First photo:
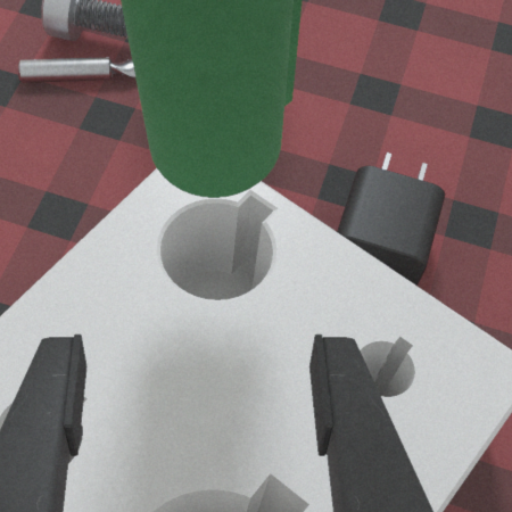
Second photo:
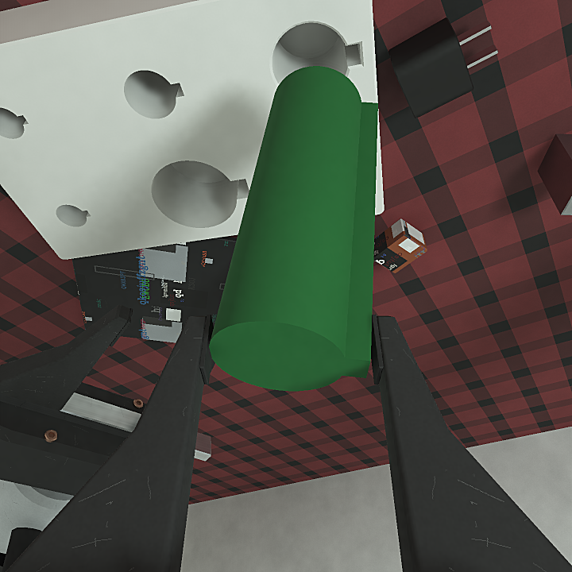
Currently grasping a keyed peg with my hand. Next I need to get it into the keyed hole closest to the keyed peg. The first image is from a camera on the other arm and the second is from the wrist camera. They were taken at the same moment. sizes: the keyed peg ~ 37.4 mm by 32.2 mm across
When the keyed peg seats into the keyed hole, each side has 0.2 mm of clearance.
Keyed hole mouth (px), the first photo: (216, 248)
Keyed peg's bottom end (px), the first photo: (215, 138)
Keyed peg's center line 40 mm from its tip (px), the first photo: (209, 31)
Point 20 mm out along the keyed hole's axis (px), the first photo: (219, 209)
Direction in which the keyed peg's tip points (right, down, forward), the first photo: [0.05, 0.35, 0.93]
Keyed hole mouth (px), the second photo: (310, 64)
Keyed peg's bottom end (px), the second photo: (317, 109)
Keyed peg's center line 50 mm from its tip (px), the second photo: (301, 205)
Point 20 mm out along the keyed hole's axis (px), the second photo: (311, 88)
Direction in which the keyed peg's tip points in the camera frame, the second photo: [0.12, -0.80, 0.59]
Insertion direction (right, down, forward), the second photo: [0.00, -0.77, 0.64]
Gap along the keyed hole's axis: 44.4 mm
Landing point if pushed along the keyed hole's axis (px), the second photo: (313, 53)
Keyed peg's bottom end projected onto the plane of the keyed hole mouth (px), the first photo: (210, 235)

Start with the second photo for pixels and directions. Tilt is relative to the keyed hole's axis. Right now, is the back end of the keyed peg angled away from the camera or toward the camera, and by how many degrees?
Away from the camera, 2.2 degrees

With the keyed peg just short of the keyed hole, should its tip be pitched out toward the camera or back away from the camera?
Back away from the camera

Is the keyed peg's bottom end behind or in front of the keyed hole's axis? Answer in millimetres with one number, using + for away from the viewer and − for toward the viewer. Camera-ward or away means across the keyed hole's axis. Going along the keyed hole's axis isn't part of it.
-4.4

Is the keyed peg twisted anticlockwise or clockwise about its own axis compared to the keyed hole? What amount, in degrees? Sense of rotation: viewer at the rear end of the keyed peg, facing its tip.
Clockwise, 10.9°

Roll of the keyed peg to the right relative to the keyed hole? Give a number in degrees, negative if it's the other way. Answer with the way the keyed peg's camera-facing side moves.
10.9

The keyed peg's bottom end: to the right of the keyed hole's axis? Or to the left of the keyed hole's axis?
Right

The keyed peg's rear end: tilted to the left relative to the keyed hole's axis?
Yes

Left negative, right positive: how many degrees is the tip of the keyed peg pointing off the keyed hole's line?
7.3°
